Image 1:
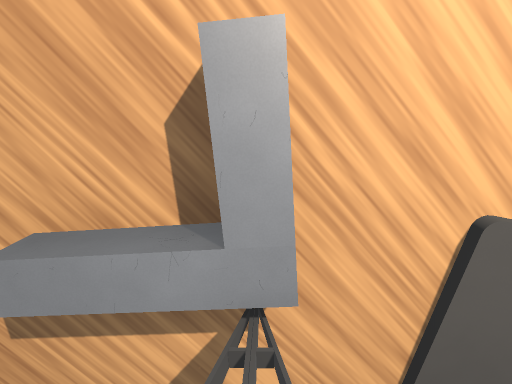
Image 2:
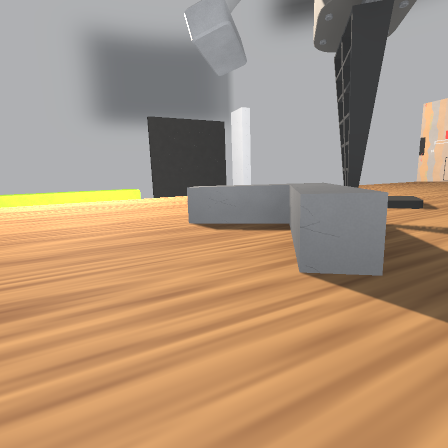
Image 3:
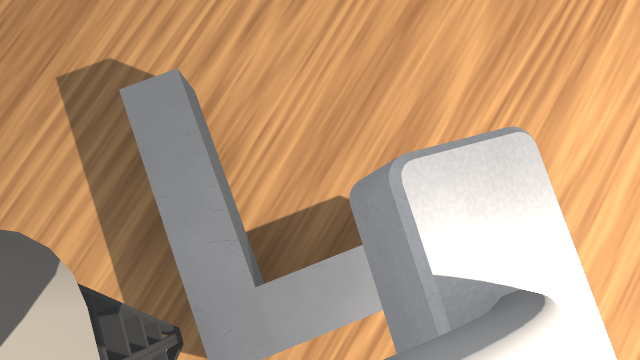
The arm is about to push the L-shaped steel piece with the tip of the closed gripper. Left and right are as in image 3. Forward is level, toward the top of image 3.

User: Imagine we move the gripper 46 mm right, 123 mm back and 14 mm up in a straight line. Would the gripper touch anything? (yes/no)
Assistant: no
